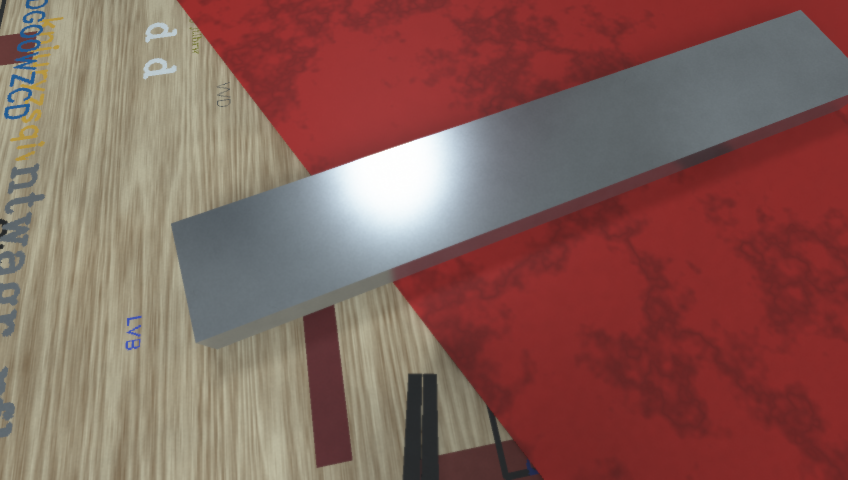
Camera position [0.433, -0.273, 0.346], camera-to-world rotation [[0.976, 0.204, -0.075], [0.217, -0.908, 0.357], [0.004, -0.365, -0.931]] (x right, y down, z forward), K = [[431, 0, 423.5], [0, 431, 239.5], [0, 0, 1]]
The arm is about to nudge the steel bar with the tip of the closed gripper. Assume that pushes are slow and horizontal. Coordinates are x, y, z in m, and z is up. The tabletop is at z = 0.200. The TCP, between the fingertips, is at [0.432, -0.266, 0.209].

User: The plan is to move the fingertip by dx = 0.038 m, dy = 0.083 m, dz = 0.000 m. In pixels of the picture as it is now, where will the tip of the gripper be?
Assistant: [575, 173]

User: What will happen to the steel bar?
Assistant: It slides along with almost no turn.

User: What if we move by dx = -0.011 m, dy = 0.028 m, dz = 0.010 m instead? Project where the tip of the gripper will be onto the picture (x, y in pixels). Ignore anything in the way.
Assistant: [406, 279]

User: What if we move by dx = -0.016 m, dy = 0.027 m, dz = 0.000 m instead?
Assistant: [392, 288]
